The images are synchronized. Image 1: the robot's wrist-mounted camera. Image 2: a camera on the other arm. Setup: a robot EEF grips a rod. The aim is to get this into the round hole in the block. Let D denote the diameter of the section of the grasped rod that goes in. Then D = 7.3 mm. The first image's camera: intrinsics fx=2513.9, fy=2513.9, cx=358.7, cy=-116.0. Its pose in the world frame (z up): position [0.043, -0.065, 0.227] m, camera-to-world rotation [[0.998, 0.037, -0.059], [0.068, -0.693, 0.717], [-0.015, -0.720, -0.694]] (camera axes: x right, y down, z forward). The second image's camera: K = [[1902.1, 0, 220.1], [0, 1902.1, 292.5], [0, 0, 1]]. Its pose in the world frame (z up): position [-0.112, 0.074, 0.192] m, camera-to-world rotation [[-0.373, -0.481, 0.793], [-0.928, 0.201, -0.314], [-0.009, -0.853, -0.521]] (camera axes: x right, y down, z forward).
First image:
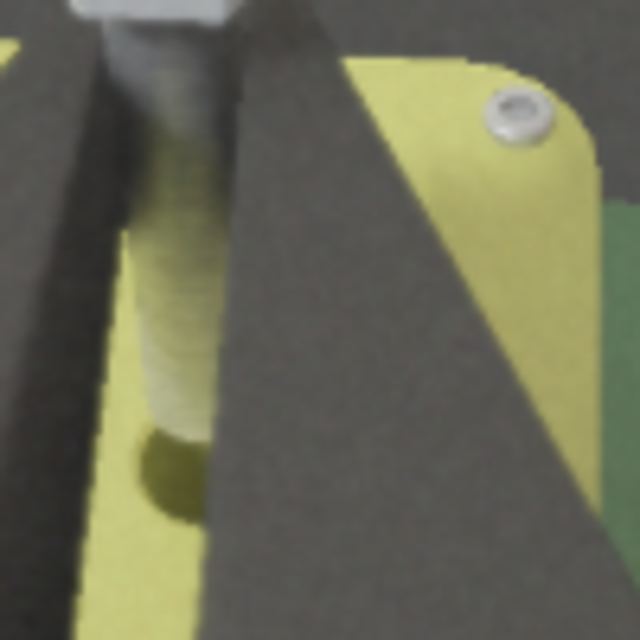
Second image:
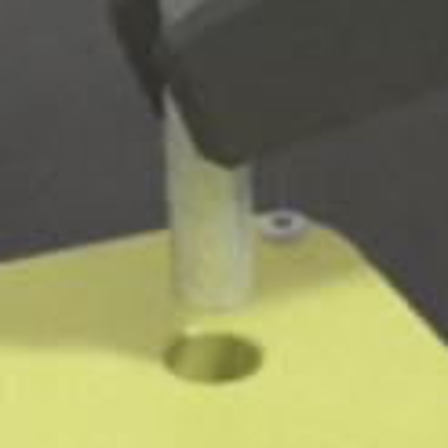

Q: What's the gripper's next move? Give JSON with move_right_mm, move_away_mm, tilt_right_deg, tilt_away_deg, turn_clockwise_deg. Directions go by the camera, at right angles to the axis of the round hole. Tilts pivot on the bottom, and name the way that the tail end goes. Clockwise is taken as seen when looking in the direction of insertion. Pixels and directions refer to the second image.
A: {"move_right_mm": -0.1, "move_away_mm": 0.0, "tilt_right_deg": 1, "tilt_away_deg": 0, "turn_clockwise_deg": 0}
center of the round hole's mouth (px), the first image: (213, 457)
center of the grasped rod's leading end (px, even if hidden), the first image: (206, 397)
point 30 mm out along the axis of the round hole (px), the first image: (182, 141)
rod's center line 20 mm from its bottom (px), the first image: (188, 181)
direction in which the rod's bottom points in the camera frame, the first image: [0.01, 0.73, 0.69]
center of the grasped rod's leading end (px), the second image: (212, 295)
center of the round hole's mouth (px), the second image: (212, 354)
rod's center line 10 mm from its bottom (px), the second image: (209, 198)
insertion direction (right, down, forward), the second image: [0.01, 0.85, 0.52]
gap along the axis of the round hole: 6.5 mm
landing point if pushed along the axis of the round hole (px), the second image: (212, 354)
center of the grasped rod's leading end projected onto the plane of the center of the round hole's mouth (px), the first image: (212, 458)
